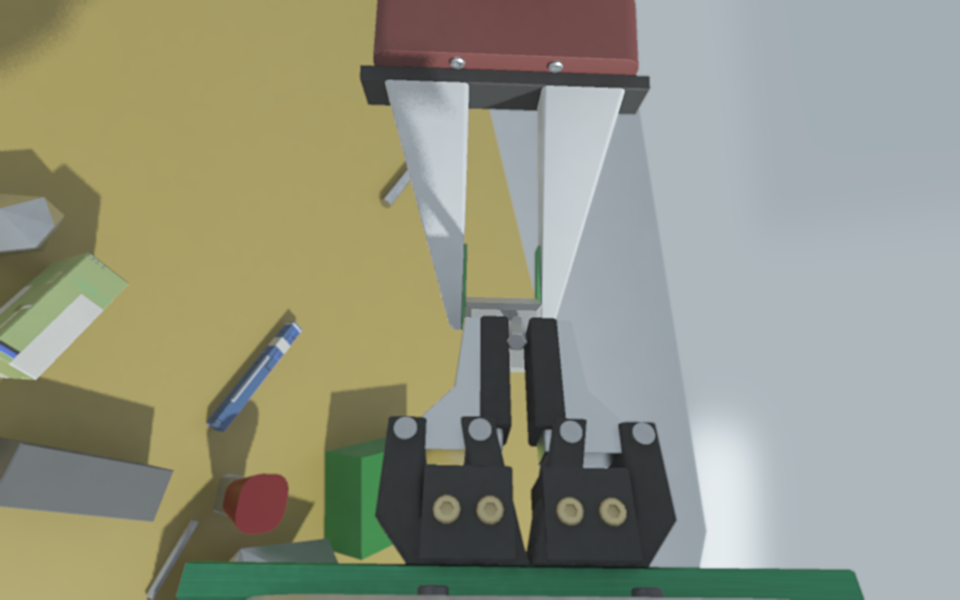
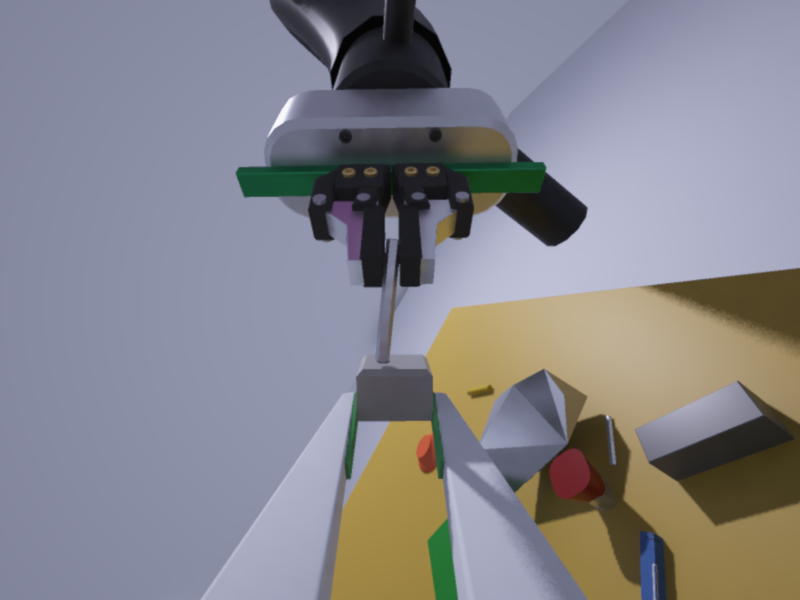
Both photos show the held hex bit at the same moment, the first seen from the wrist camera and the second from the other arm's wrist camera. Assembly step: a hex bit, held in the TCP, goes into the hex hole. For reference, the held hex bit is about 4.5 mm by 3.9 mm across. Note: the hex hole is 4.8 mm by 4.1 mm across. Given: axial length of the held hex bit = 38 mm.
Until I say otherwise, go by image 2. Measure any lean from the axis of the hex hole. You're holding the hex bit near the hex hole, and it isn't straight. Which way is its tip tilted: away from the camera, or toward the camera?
away

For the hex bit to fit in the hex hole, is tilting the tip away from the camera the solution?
No
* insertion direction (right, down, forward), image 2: [0.00, 0.99, 0.10]
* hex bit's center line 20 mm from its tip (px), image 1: [517, 331]
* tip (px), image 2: [382, 360]
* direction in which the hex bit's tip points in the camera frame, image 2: [-0.10, 0.98, 0.15]

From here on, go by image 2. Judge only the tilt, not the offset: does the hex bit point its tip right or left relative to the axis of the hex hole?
left

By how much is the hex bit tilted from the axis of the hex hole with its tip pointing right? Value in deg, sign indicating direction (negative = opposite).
-5.5
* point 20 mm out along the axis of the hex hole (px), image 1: [521, 352]
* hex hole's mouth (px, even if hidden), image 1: [515, 337]
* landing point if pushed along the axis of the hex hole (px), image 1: [516, 322]
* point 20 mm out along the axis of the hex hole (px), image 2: [383, 301]

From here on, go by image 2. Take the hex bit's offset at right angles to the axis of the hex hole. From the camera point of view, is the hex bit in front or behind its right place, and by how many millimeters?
In front, 4.8 mm

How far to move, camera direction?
4.8 mm away from the camera.
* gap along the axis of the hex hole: 1.6 mm
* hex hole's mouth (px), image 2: [383, 361]
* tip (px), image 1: [517, 322]

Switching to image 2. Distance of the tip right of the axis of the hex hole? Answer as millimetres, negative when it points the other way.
-0.5
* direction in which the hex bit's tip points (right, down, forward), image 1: [0.08, -0.08, 0.99]
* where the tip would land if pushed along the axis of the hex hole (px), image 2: [382, 365]

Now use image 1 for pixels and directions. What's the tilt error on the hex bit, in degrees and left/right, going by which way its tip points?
5.5° right

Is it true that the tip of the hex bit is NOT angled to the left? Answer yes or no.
yes

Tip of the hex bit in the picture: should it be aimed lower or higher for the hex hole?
higher
